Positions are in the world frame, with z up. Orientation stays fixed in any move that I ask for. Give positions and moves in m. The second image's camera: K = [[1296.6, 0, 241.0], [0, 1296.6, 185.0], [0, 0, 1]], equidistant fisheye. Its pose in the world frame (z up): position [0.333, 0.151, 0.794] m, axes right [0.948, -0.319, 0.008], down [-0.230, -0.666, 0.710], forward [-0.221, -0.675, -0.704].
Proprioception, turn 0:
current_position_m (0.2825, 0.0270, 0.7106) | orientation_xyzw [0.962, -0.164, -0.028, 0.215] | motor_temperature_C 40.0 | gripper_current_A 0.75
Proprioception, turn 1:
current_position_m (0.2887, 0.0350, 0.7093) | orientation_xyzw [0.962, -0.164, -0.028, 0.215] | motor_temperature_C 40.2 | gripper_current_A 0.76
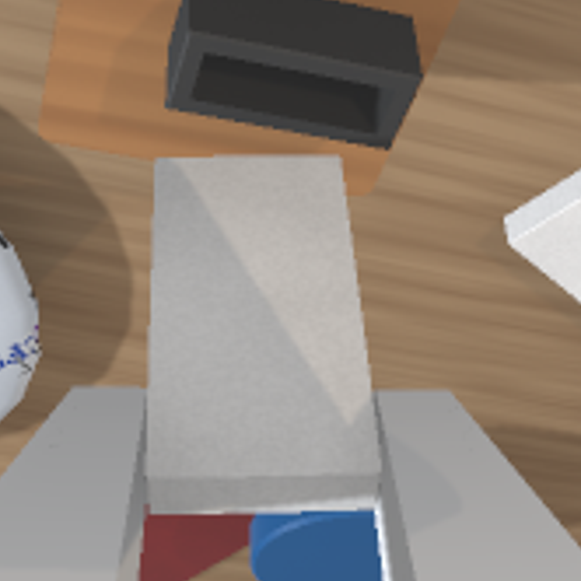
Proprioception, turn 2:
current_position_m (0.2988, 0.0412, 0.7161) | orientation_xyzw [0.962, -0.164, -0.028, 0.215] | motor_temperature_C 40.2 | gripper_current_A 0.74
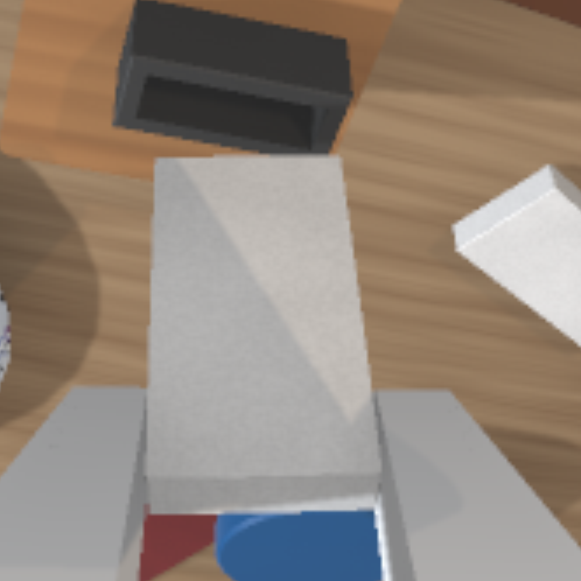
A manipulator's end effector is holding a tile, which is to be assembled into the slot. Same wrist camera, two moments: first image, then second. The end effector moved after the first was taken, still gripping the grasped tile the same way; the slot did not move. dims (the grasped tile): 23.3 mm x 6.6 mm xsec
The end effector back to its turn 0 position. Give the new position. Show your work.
Now at (0.2988, 0.0412, 0.7161)
Move by (-0.0163, -0.0142, -0.0055)
x: 0.2988 - 0.0163 = 0.2825
y: 0.0412 - 0.0142 = 0.0270
z: 0.7161 - 0.0055 = 0.7106
So: (0.2825, 0.0270, 0.7106)
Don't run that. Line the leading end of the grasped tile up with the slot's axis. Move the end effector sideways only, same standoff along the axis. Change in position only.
(-0.0013, 0.0024, 0.0000)
